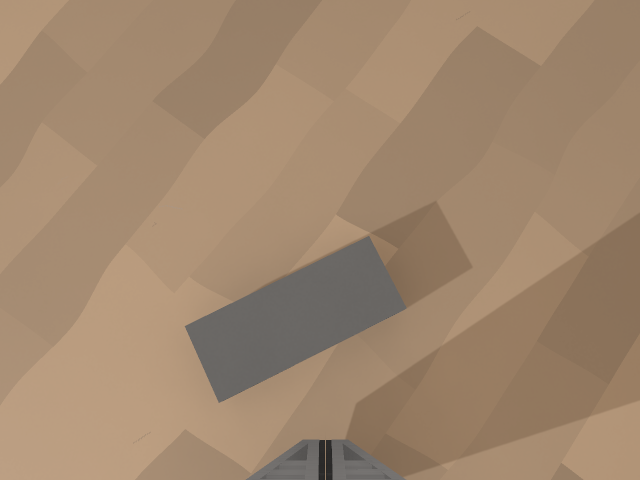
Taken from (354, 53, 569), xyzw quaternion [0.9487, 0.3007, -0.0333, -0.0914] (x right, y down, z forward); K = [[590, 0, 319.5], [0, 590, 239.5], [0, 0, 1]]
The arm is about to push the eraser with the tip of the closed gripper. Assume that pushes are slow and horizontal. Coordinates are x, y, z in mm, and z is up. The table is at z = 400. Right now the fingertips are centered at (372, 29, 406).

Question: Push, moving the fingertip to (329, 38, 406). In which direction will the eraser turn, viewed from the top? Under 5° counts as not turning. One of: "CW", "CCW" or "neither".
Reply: CW
